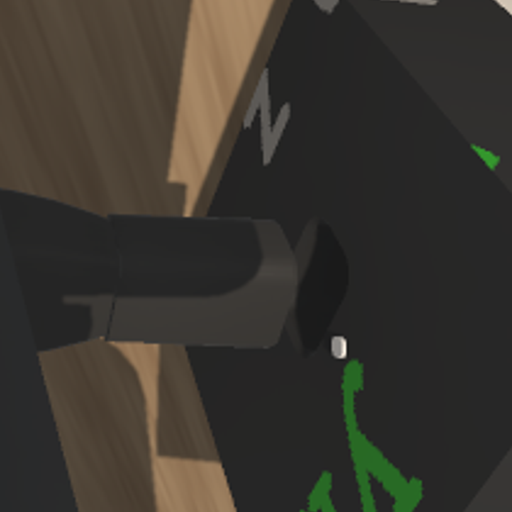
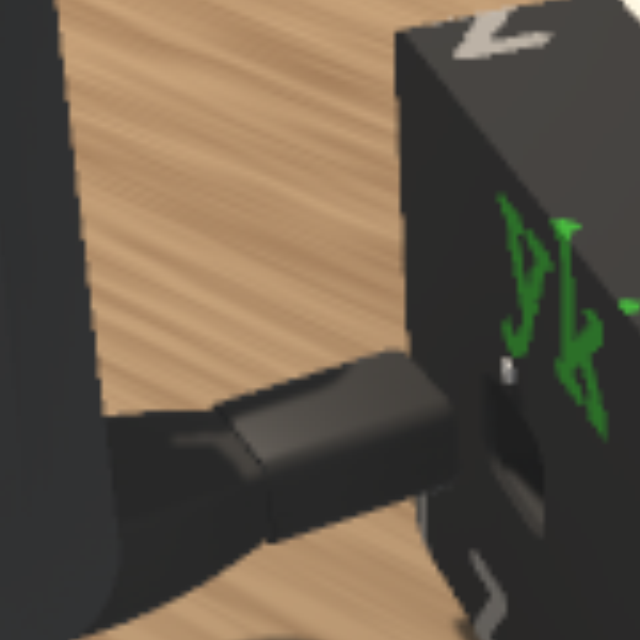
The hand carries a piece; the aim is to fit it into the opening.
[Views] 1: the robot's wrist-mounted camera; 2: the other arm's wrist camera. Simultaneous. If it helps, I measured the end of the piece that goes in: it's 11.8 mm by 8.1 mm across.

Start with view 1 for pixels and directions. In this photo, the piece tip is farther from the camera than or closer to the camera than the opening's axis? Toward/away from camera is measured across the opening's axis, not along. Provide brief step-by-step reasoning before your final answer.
View 1: tip at (274, 283), opening at (310, 286)
View 2: tip at (427, 414), opening at (512, 452)
Let g be the gap along the axis, d the offset away from view 1's camera, and s the offset downward in view 1
s ≈ 0.1 mm
In view 1 it looks 3.3 mm out along the axis: 0.88 g + 0.47 d = 3.3
In view 2 it looks -4.5 mm across the axis (down is positive): 0.99 d - 0.1 s = -4.5
Solving: g = 6.2 mm, d = -4.5 mm
Final answer: closer

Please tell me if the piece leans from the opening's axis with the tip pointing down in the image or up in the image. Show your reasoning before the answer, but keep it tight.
Tip at (274, 283)
20 mm back along its center line: (71, 276)
If it were straight, that would be at (75, 261)
The difference has a component of 15.4 px down in the image
At about 10.41 px/mm, that's 15.4 / 10.41 = 1.5 mm
Its tail end leans asin(1.5 / 20) = 4° that way, so its tip points up in the image
Final answer: up

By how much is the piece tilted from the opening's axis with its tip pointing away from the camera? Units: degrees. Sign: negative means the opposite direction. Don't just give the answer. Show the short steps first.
Tip at (274, 283)
20 mm back along its center line: (71, 276)
If it were straight, that would be at (75, 261)
The difference has a component of 4.9 px farther from the camera
At about 2.68 px/mm, that's 4.9 / 2.68 = 1.8 mm
Its tail end leans asin(1.8 / 20) = 5° that way, so its tip points closer to the camera
Final answer: -5

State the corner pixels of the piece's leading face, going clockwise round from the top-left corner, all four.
(275, 214), (301, 271), (273, 354), (250, 294)

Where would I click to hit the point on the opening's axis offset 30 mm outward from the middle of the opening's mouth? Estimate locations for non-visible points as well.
(26, 254)

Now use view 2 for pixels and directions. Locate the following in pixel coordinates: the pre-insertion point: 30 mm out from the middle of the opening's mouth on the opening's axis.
(156, 534)

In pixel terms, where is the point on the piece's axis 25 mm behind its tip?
(142, 505)

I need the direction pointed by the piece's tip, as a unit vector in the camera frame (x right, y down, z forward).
[0.92, -0.25, 0.31]

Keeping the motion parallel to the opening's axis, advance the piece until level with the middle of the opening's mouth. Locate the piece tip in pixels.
(498, 398)

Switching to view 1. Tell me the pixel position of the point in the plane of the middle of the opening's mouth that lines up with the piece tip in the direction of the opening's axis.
(334, 290)

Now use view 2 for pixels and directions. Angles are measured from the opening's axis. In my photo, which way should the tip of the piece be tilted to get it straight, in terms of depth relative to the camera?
Toward the camera
